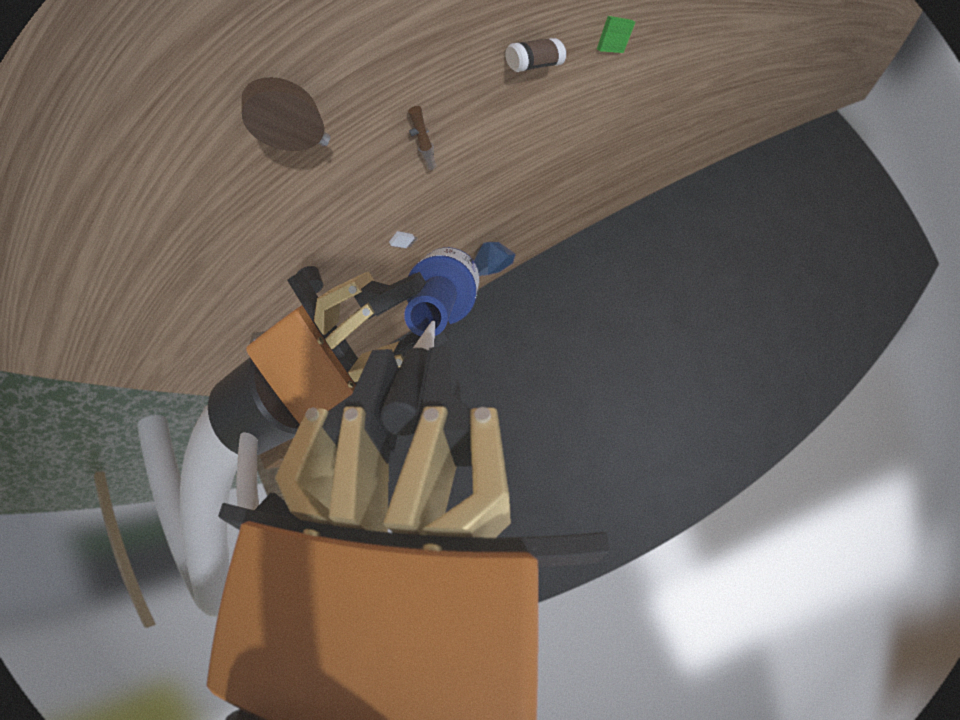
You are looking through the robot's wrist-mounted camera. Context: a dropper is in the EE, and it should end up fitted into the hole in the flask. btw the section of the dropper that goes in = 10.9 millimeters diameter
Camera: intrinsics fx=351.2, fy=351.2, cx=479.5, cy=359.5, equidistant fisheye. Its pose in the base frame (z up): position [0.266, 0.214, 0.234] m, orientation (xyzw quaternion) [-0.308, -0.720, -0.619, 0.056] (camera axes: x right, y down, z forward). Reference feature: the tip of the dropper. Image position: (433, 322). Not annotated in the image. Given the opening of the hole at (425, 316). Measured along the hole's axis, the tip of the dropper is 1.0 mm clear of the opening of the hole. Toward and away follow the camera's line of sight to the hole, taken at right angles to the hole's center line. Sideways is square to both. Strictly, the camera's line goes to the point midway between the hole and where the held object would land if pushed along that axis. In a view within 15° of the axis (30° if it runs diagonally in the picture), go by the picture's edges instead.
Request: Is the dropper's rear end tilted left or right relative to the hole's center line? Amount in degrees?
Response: 2° right

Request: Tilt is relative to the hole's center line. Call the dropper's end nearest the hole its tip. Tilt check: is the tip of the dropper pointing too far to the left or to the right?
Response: left

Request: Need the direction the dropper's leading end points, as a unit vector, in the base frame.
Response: [0.03, 0.81, -0.59]

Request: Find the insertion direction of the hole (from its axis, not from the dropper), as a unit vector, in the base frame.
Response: [0.00, 0.82, -0.57]

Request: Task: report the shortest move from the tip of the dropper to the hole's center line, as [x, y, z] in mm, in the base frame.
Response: [1.5, -2.7, -4.0]

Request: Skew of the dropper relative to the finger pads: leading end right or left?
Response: Left
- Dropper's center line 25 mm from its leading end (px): (426, 341)
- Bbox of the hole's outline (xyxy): [410, 301, 441, 331]
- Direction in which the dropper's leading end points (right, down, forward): [0.00, -0.45, 0.89]
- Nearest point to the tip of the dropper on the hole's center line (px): (425, 317)
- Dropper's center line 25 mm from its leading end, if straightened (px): (424, 341)
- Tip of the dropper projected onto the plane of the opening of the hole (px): (433, 322)
